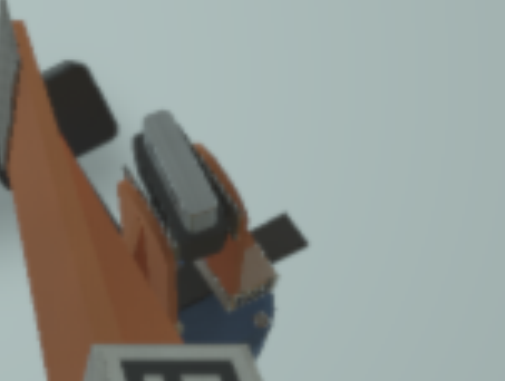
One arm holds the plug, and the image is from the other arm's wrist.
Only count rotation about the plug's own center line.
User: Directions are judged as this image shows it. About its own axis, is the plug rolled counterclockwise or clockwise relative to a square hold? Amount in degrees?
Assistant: Clockwise, 8°
